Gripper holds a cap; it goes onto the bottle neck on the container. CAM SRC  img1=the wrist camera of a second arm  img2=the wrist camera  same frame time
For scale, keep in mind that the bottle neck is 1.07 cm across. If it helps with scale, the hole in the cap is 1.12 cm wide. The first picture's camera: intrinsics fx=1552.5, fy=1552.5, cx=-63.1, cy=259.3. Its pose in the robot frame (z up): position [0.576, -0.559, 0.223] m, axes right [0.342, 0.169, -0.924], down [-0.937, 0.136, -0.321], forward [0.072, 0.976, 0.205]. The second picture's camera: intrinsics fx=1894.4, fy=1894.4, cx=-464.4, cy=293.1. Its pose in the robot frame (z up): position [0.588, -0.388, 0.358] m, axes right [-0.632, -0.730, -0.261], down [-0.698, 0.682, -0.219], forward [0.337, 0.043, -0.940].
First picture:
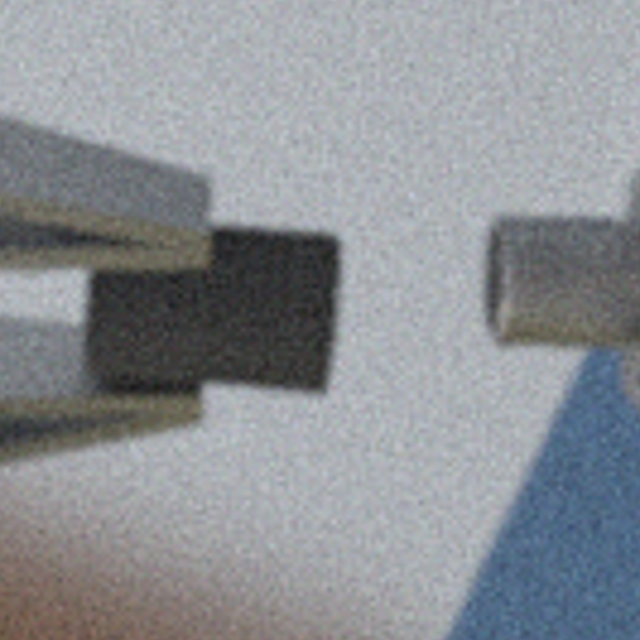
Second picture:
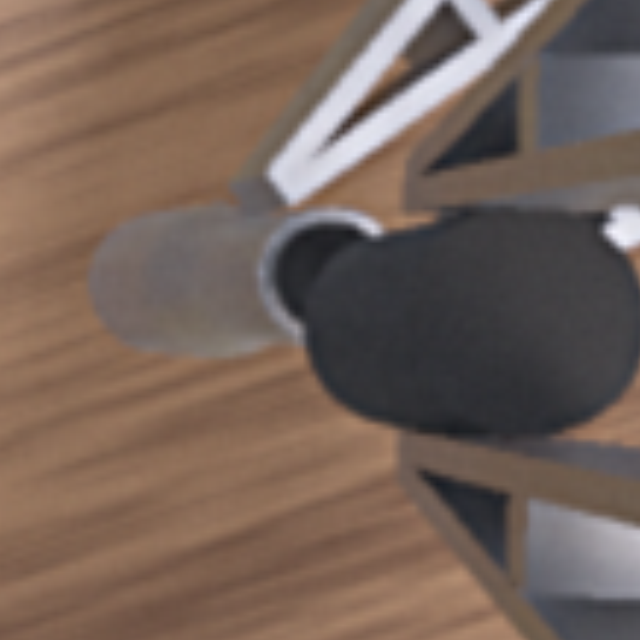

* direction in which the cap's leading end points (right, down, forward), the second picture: [0.10, 0.05, 0.99]
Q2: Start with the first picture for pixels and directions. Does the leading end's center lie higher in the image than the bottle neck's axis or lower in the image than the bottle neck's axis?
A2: lower
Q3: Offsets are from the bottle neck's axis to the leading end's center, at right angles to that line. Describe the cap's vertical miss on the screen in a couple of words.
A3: Too far down
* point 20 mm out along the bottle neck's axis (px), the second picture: (440, 273)
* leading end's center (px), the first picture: (332, 314)
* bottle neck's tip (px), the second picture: (332, 277)
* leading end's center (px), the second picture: (403, 329)
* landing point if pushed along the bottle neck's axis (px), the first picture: (488, 320)
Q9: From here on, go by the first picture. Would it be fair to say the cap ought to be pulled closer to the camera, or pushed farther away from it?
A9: pulled
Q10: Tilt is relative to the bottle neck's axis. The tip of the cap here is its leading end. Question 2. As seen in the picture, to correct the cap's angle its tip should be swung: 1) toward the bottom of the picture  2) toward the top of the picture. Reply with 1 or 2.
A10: 2
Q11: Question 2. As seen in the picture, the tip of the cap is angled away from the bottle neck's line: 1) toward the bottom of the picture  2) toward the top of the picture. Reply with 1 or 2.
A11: 1
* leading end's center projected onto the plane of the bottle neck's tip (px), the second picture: (338, 326)
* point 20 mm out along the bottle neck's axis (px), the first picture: (246, 272)
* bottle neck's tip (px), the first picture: (494, 280)
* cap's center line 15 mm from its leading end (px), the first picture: (154, 298)
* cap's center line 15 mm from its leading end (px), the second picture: (490, 322)
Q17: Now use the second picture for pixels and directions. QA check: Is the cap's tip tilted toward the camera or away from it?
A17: The tip is tilted 2° away from the camera.
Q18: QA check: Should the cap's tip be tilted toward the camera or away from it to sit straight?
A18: The tip should be tilted 2° toward the camera.
